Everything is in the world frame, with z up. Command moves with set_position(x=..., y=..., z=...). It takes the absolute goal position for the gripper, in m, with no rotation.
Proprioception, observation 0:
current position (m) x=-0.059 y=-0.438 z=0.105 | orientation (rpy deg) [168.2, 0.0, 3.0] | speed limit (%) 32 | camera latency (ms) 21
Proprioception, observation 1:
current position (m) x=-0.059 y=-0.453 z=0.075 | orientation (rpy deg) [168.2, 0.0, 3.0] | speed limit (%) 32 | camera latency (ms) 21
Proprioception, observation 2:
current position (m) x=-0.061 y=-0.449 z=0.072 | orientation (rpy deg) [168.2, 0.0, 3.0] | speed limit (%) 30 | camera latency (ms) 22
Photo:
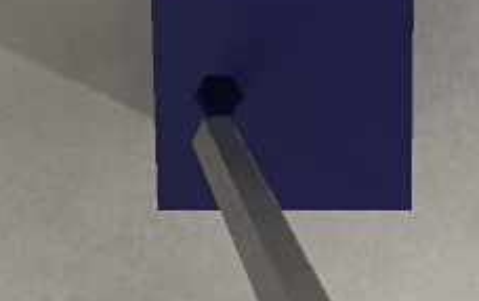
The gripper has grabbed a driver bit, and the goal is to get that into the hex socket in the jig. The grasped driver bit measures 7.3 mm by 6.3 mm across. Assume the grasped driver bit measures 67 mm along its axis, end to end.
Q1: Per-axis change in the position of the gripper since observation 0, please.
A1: x=-0.002 y=-0.011 z=-0.033

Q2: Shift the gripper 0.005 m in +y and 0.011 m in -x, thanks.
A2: set_position(x=-0.072, y=-0.444, z=0.072)

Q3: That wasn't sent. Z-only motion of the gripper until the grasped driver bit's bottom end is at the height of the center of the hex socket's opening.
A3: set_position(x=-0.061, y=-0.449, z=0.063)
